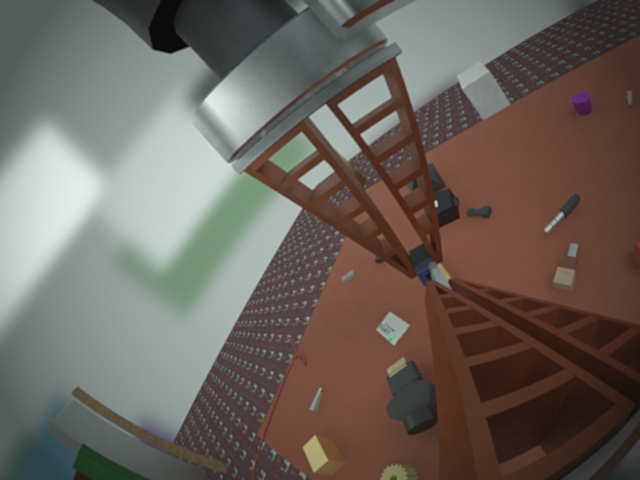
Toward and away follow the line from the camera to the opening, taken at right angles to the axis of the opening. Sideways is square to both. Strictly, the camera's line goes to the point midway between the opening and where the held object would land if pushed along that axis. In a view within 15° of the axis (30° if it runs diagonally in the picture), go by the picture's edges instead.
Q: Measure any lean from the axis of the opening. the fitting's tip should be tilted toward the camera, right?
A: no

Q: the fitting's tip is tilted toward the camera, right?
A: yes

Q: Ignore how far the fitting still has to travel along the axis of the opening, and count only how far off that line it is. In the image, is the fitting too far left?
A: No

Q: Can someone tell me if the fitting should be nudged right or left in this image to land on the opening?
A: It should be nudged left.

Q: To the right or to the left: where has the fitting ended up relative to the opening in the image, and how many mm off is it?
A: To the right, 3.9 mm

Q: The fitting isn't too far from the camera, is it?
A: No, it isn't.

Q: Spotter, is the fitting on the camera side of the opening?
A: Yes
